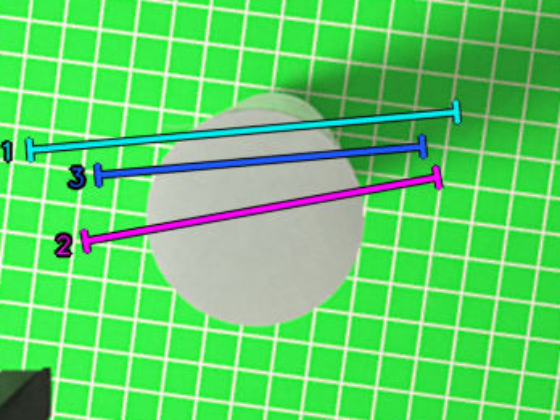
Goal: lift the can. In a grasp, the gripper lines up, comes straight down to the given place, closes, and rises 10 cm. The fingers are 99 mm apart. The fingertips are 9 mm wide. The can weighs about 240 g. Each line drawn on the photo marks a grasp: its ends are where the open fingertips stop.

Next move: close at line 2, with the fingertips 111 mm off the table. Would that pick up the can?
Yes.
